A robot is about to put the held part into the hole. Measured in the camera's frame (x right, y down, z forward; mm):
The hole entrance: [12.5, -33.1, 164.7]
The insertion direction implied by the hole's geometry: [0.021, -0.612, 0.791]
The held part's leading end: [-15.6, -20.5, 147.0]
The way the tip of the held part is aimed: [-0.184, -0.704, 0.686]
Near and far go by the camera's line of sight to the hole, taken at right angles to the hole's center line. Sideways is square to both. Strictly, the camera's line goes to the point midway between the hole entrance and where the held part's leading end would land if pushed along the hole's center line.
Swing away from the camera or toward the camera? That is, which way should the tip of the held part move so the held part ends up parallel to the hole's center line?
Away
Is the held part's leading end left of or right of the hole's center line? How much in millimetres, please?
Left, 27.6 mm
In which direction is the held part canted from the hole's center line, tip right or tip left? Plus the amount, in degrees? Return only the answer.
Left, 12°
